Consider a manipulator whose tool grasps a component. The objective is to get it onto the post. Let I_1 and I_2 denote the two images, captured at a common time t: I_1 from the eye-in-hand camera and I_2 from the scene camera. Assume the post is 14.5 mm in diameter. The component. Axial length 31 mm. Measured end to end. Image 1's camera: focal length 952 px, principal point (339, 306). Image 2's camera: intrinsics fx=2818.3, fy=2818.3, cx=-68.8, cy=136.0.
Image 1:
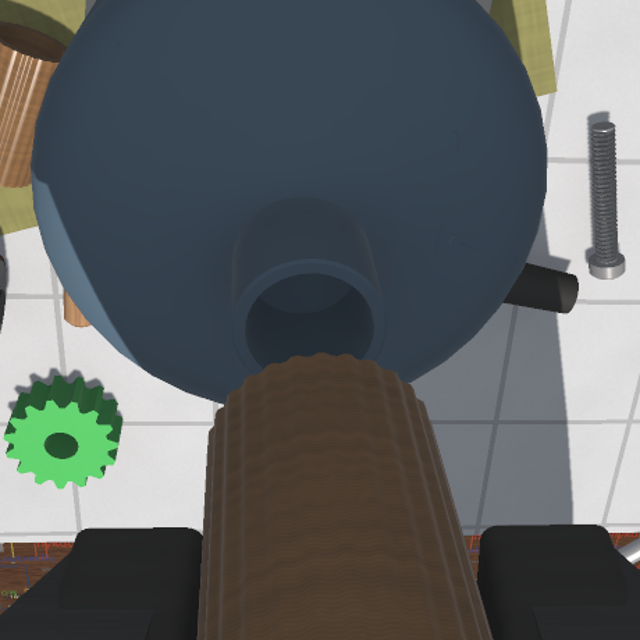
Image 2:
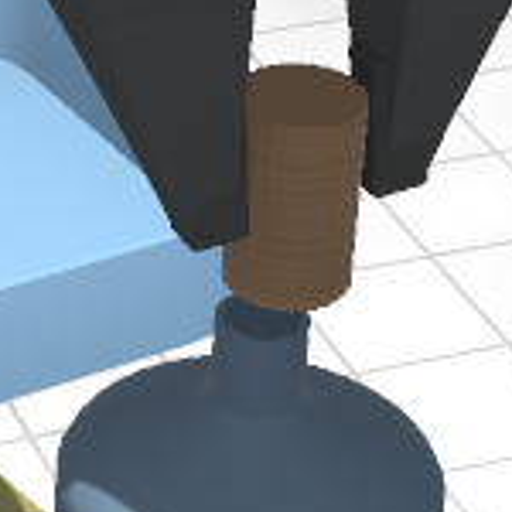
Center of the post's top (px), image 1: (309, 330)
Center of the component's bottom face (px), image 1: (321, 447)
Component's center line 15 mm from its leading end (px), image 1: (335, 577)
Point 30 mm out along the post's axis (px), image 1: (336, 569)
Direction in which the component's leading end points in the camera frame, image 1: [-0.09, -0.49, 0.87]
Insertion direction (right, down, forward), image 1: [-0.09, -0.50, 0.86]
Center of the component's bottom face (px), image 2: (285, 275)
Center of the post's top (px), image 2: (262, 314)
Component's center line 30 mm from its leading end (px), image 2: (301, 100)
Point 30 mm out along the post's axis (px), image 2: (276, 145)
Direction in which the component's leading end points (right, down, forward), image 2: [-0.01, 0.86, 0.50]
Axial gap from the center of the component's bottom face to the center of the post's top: 10.4 mm
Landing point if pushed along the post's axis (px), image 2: (281, 333)
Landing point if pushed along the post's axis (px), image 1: (313, 379)
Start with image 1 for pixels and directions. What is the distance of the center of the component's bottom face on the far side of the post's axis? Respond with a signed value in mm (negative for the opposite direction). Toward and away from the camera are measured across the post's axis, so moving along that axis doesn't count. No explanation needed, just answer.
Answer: 5.5
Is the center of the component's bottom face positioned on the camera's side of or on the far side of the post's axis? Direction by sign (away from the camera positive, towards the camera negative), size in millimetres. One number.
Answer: 5.5
